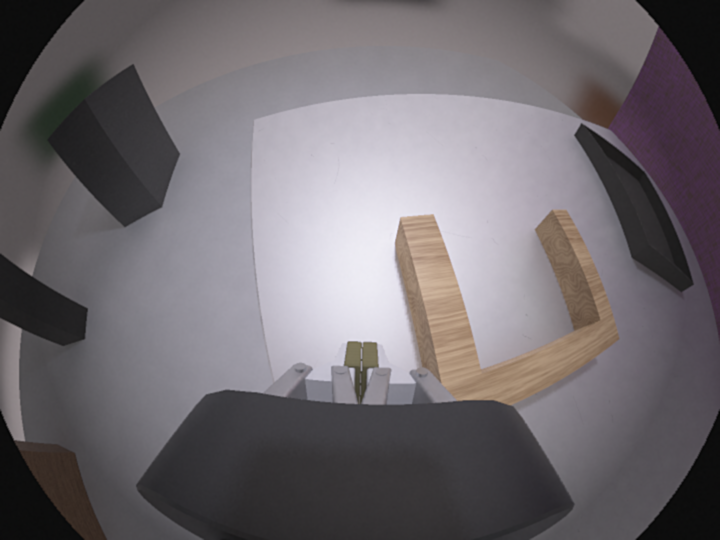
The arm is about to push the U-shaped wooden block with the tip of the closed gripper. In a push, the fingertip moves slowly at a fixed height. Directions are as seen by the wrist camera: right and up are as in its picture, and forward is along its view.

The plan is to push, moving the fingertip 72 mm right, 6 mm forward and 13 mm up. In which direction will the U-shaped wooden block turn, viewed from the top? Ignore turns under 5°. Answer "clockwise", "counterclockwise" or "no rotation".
no rotation

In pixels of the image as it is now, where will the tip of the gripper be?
[492, 327]

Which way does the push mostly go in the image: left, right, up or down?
right

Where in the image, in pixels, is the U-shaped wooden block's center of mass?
[532, 317]

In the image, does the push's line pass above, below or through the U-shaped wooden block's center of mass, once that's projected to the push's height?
Through it
